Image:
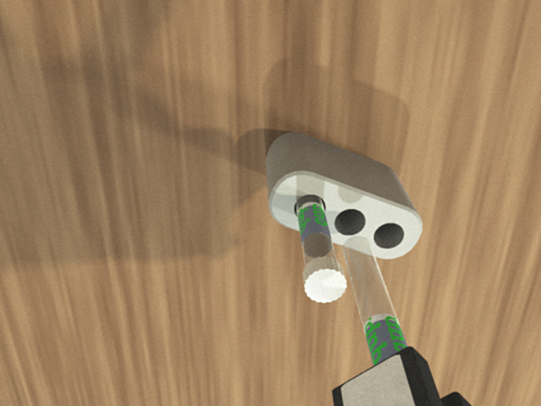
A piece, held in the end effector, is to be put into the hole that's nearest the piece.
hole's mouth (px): [350, 222]
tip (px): [356, 246]
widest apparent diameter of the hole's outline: 32 px
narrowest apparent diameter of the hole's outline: 26 px
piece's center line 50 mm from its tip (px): [388, 348]
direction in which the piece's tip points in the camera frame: [-0.02, -0.48, 0.88]
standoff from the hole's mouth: 16.0 mm
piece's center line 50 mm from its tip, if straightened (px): [388, 348]
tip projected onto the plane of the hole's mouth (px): [348, 223]
